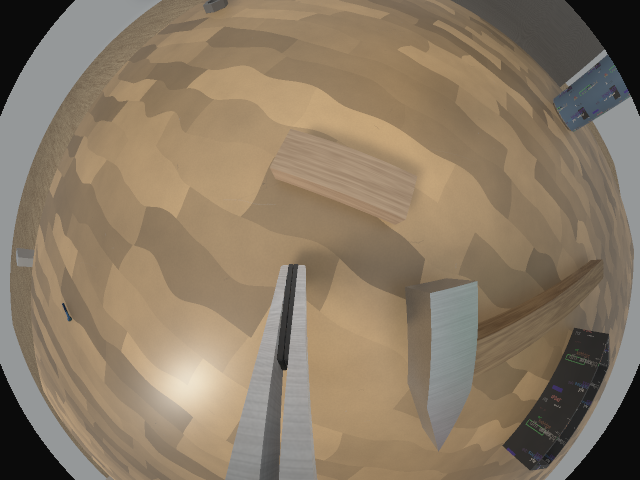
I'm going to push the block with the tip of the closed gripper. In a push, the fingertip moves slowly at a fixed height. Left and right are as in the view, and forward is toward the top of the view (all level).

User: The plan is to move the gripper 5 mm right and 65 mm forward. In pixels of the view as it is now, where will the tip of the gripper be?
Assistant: (309, 133)

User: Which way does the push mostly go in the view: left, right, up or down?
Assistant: up

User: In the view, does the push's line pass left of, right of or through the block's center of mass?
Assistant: Left of it

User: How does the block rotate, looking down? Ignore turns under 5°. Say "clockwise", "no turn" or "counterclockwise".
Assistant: clockwise
